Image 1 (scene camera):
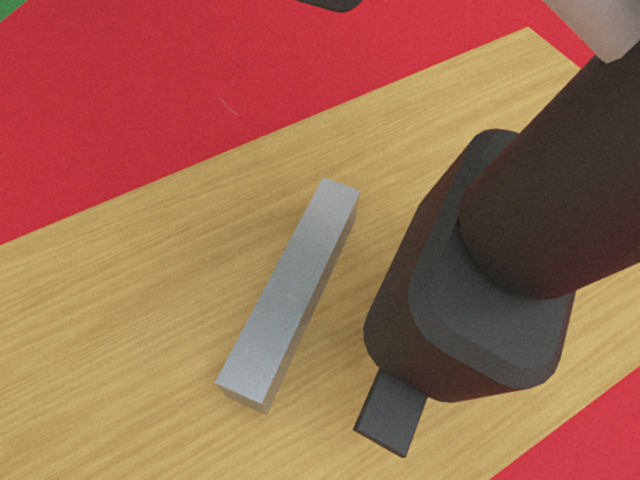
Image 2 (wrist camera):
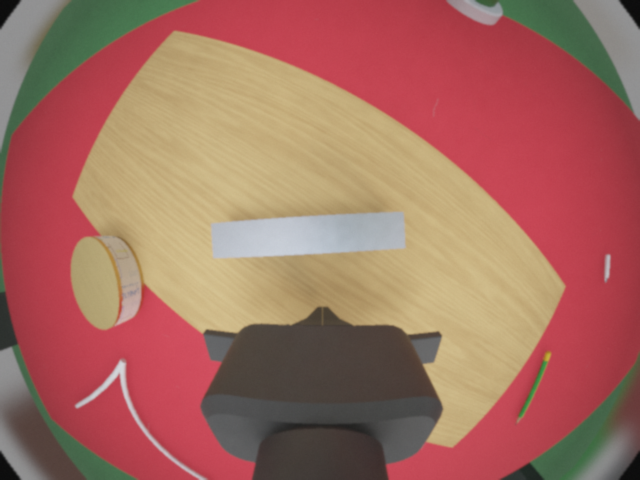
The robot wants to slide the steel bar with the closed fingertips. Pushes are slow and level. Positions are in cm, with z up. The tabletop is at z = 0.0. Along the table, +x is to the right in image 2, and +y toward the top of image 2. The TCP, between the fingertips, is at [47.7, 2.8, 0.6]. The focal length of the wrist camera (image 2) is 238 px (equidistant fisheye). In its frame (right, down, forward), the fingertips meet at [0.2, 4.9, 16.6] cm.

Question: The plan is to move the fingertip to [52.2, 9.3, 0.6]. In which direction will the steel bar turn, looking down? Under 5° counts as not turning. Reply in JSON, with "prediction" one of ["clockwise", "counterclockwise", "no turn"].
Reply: {"prediction": "counterclockwise"}

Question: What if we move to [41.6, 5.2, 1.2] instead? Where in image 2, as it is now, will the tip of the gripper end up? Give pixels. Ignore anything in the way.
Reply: [237, 275]

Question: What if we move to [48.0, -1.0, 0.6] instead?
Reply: [326, 354]
